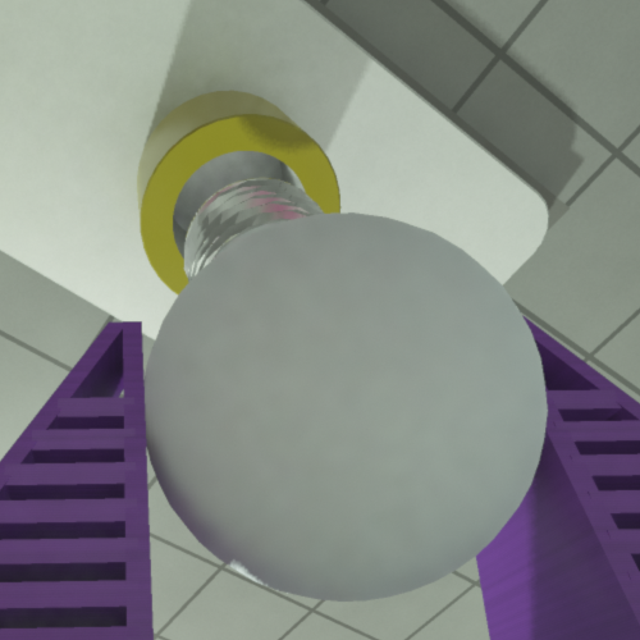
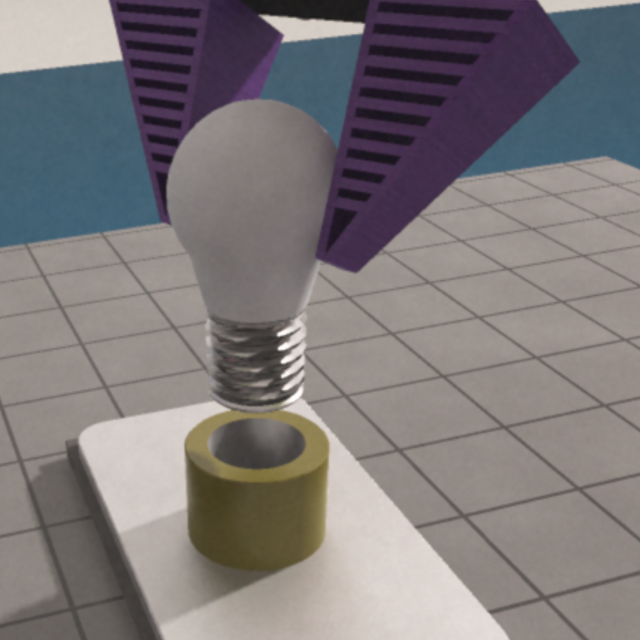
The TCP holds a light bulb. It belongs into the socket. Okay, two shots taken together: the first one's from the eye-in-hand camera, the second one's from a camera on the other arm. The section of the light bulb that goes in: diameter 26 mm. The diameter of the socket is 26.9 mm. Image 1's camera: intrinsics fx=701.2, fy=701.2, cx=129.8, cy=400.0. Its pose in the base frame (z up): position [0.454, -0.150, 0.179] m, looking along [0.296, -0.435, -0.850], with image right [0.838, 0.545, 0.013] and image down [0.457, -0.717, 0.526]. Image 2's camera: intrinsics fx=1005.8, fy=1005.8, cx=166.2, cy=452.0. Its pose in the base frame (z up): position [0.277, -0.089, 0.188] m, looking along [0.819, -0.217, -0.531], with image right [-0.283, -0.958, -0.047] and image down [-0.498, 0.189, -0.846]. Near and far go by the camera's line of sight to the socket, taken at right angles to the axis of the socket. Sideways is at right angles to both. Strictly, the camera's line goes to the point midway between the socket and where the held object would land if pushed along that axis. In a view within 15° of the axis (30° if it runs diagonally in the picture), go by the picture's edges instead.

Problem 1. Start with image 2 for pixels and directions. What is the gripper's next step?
It's lined up and straight, so guide it straight in.
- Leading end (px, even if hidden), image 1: (253, 247)
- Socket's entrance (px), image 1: (240, 220)
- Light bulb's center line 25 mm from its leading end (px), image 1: (280, 304)
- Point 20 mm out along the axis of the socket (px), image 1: (256, 256)
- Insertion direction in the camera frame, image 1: [-0.01, -0.53, 0.85]
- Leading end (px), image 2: (255, 391)
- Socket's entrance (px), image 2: (256, 442)
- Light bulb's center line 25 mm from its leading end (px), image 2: (255, 304)
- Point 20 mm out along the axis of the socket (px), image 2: (256, 378)
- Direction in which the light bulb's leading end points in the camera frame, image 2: [0.05, 0.84, 0.53]
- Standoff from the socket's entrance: 16.3 mm
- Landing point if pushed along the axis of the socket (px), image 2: (255, 443)
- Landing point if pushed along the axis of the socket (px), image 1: (240, 219)
